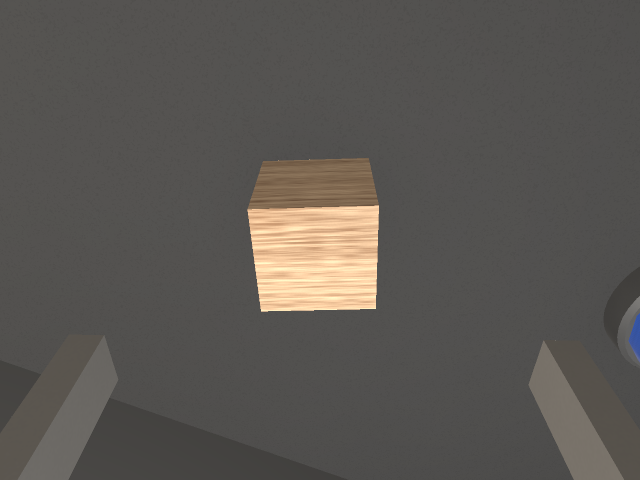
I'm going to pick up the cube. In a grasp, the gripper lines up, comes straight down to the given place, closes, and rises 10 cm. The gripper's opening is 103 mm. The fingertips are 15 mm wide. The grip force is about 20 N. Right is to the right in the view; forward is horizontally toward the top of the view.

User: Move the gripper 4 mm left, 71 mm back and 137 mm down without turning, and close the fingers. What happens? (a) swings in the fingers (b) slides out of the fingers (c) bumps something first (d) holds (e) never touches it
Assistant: d
